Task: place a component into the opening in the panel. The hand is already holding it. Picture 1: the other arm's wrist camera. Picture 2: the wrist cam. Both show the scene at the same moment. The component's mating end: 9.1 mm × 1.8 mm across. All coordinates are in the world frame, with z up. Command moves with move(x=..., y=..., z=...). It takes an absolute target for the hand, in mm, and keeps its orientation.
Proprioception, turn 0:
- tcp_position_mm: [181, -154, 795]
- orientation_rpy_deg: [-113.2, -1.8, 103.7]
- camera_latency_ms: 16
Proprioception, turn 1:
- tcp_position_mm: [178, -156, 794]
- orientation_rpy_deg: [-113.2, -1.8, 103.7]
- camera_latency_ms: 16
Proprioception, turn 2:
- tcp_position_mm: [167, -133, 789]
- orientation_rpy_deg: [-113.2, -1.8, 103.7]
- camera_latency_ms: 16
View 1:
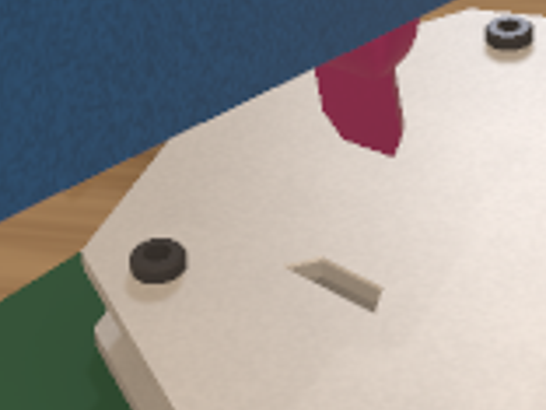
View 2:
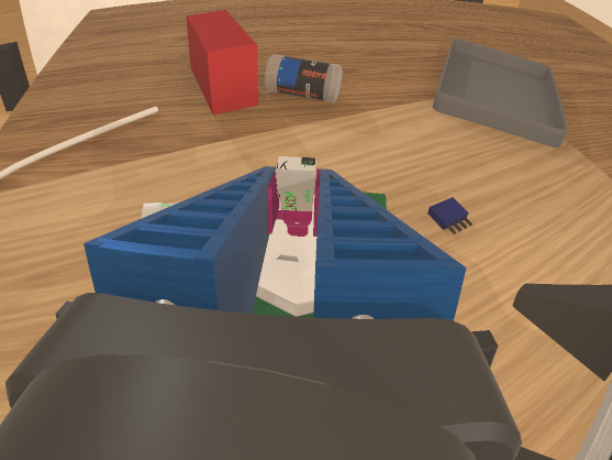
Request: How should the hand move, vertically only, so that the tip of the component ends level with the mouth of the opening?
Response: move(x=167, y=-133, z=773)
